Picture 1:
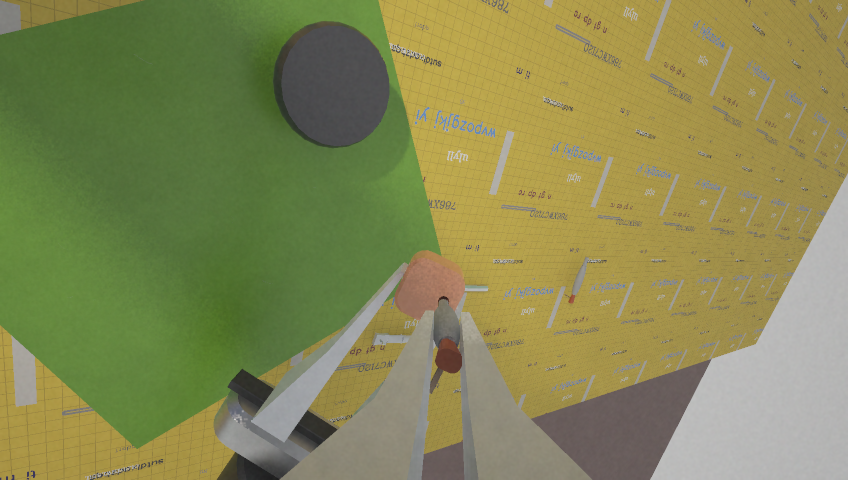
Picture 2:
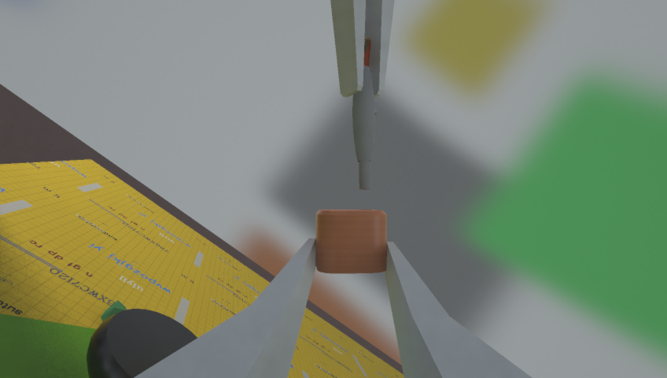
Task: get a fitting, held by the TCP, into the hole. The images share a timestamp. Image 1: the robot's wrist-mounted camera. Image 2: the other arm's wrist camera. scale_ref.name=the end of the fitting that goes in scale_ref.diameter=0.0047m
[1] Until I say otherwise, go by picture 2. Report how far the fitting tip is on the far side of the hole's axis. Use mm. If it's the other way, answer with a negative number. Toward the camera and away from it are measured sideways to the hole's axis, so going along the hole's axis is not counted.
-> 1.1
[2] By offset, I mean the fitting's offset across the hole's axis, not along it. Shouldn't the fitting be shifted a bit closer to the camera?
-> Yes
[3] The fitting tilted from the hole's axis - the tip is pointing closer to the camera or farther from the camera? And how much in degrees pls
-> 4° closer
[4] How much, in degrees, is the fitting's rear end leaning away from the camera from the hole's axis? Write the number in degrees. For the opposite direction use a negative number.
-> 4
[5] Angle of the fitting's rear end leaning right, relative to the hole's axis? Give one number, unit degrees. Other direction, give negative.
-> -1
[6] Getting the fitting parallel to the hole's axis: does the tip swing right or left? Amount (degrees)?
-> 1° left
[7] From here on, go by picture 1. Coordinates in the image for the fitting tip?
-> (443, 304)
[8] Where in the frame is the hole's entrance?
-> (443, 301)
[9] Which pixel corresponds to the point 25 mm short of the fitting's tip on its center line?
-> (445, 320)
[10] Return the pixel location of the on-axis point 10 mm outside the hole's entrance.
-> (443, 308)
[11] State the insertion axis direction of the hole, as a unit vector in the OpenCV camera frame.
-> [0.05, -0.14, 0.99]
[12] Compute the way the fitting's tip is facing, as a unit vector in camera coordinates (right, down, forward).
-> [0.02, -0.07, 1.00]
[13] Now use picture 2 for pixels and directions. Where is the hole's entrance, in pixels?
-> (366, 210)
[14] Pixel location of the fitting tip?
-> (364, 189)
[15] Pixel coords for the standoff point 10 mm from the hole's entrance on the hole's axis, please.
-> (366, 186)
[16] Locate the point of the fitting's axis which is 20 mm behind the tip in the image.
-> (364, 143)
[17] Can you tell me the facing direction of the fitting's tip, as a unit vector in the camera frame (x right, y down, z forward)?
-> [0.00, 0.99, -0.11]
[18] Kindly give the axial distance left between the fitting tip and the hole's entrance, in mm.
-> 8.9
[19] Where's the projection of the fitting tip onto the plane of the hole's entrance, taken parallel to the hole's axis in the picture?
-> (364, 210)
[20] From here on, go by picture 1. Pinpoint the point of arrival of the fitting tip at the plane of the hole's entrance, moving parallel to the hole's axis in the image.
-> (443, 298)
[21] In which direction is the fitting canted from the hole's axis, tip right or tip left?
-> left
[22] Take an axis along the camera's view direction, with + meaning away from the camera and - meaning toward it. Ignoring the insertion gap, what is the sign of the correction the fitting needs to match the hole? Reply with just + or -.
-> +
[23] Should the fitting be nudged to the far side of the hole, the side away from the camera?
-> Yes
